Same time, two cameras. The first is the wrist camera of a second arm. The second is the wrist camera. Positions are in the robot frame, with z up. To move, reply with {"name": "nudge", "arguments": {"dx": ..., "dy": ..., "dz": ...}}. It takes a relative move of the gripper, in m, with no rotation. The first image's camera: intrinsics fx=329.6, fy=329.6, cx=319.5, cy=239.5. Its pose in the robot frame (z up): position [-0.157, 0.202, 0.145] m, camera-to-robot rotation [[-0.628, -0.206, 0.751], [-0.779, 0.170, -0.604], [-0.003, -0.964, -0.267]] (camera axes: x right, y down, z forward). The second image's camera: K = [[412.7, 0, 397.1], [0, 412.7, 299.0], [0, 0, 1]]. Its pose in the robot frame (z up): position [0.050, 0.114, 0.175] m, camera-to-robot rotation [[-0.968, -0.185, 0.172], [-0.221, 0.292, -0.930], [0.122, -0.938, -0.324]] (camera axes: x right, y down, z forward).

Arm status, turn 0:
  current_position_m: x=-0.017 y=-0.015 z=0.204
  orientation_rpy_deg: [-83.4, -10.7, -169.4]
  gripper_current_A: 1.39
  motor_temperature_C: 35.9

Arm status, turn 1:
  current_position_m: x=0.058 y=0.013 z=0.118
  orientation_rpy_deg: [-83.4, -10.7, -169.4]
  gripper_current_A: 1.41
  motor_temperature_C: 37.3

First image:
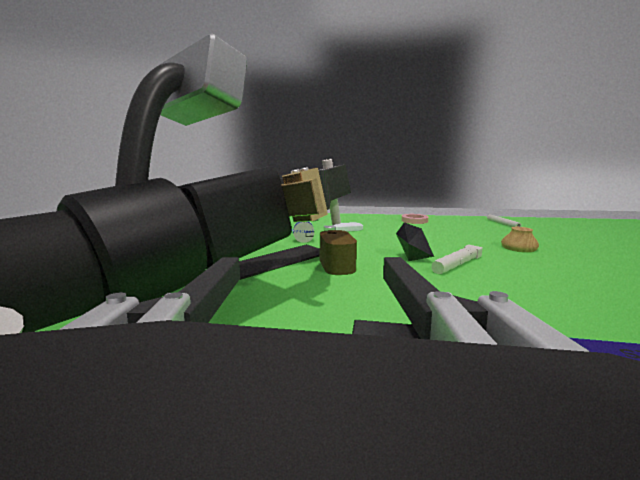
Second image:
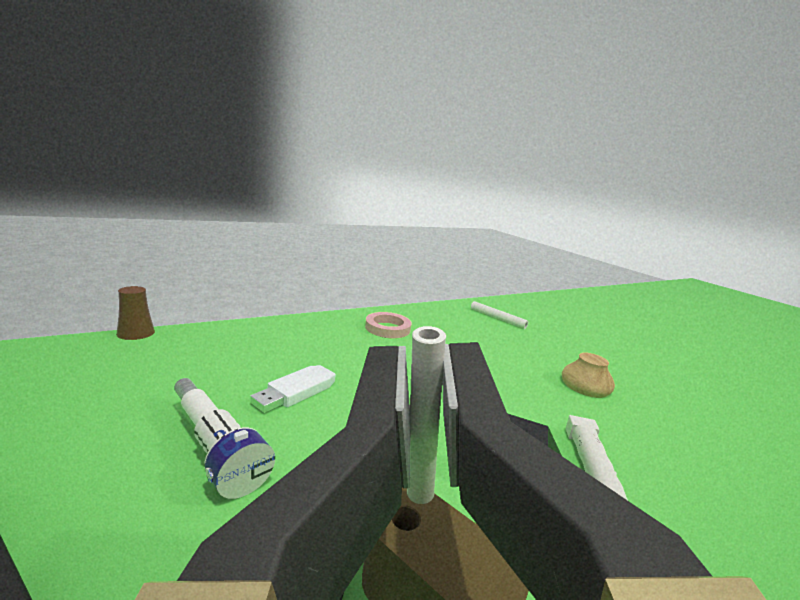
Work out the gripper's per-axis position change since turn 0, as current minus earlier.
x=0.075 y=0.028 z=-0.086

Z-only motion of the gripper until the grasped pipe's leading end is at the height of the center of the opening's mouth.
{"name": "nudge", "arguments": {"dx": 0.000, "dy": 0.000, "dz": -0.009}}

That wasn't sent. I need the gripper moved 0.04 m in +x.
{"name": "nudge", "arguments": {"dx": 0.040, "dy": 0.000, "dz": 0.000}}
